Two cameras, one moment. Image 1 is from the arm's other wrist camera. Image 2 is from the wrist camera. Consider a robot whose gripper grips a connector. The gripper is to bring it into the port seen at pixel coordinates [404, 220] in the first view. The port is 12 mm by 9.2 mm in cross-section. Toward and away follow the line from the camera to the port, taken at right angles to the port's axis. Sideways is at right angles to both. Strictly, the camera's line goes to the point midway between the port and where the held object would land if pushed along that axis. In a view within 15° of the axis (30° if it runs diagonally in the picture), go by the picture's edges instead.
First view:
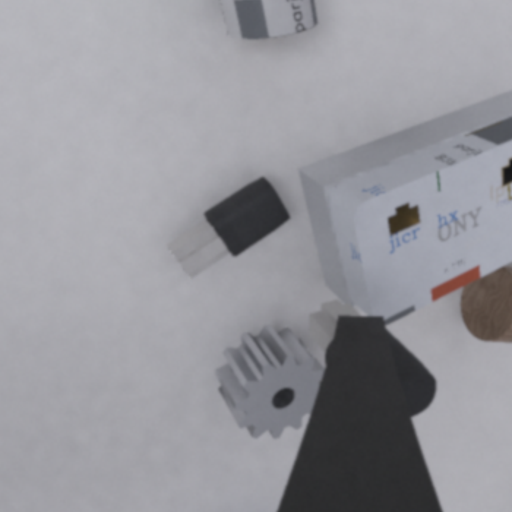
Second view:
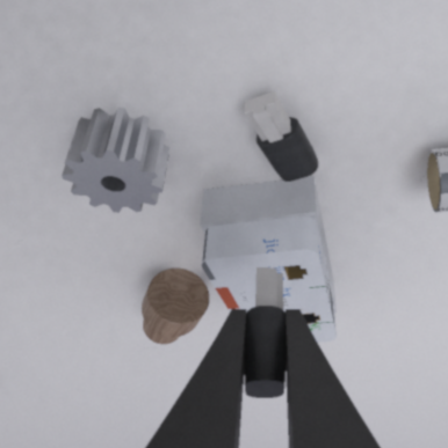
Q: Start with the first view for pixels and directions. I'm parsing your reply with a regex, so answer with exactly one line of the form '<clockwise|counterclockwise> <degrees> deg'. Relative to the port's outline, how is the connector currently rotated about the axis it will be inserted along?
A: clockwise 12.2 deg

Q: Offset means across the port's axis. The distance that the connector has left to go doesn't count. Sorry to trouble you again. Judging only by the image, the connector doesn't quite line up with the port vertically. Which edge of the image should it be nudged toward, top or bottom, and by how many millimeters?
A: Top, 36.3 mm

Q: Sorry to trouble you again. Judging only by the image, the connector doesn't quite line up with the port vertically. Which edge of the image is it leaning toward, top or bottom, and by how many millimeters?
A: Bottom, 36.3 mm

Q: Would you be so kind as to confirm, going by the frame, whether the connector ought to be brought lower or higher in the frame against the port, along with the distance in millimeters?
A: Higher, 36.3 mm

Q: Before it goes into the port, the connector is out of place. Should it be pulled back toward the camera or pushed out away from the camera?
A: Pushed out

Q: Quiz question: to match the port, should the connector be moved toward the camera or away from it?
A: Away from it
